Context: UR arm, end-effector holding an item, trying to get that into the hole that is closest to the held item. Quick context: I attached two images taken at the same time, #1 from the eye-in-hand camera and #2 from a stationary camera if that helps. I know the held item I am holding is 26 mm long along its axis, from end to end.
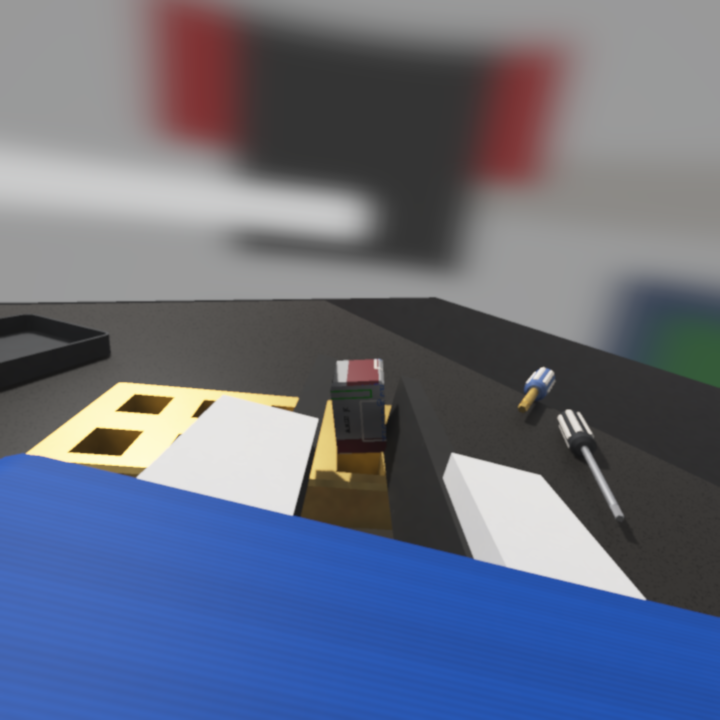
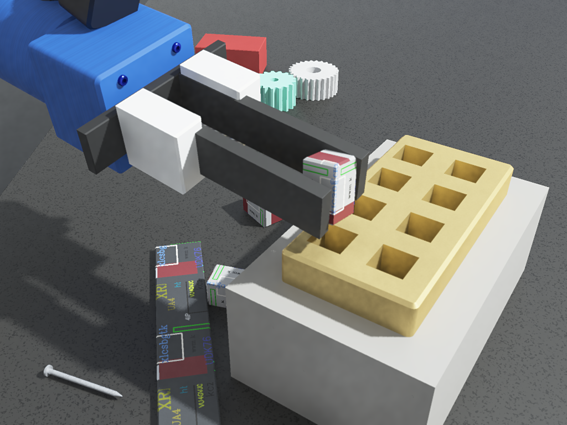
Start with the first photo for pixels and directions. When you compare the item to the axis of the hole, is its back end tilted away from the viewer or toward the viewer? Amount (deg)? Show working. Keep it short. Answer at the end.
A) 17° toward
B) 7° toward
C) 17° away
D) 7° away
Bottom at (362, 439)
20 mm back along its center line: (358, 388)
If it were straight, that would be at (369, 384)
The difference has a component of 3.2 px toward the viewer
At about 1.24 px/mm, that's 3.2 / 1.24 = 2.6 mm
Its back end leans asin(2.6 / 20) = 7° that way, so its bottom points away from the viewer
=> B
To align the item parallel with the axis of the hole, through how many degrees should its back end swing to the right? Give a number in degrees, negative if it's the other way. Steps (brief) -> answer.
Bottom at (362, 439)
20 mm back along its center line: (358, 388)
If it were straight, that would be at (369, 384)
The difference has a component of 10.5 px to the left
At about 3.18 px/mm, that's 10.5 / 3.18 = 3.3 mm
Its back end leans asin(3.3 / 20) = 9° that way, so its bottom points to the right
=> 9
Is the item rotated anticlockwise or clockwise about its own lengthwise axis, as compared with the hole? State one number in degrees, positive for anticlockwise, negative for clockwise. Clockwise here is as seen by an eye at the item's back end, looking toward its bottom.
-4
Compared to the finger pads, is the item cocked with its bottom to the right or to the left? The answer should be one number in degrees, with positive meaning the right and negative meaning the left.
18
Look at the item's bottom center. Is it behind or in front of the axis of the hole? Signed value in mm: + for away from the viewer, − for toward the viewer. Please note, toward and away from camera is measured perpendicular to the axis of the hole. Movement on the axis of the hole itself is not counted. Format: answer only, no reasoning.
-3.3
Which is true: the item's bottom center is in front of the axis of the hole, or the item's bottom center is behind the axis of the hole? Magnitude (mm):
In front, 3.3 mm
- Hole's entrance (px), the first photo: (359, 459)
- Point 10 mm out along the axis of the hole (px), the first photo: (363, 434)
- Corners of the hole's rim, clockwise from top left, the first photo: (336, 445), (381, 448), (385, 475), (336, 472)
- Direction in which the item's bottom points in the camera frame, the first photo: [0.06, 0.90, 0.44]
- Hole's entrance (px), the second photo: (332, 237)
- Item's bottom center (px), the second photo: (327, 216)
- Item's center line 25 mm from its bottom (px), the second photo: (330, 159)
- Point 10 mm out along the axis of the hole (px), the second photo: (333, 218)
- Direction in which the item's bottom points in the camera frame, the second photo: [-0.01, 0.92, 0.40]
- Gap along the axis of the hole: 9.9 mm
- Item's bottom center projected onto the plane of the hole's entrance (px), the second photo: (326, 234)
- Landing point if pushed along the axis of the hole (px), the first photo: (359, 465)
